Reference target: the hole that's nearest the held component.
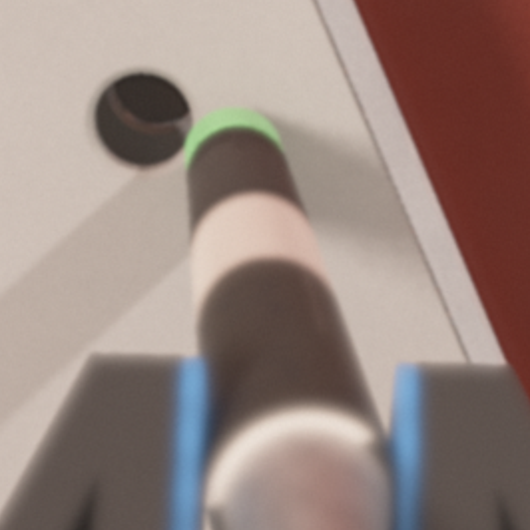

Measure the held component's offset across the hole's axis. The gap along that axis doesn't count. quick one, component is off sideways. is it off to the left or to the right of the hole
to the right
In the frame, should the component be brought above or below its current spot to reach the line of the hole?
Above
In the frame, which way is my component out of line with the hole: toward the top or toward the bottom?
bottom
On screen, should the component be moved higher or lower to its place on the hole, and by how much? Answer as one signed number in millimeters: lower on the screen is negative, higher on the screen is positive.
+3 mm
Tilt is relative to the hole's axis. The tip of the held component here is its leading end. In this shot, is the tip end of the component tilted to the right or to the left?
It's tilted to the left.
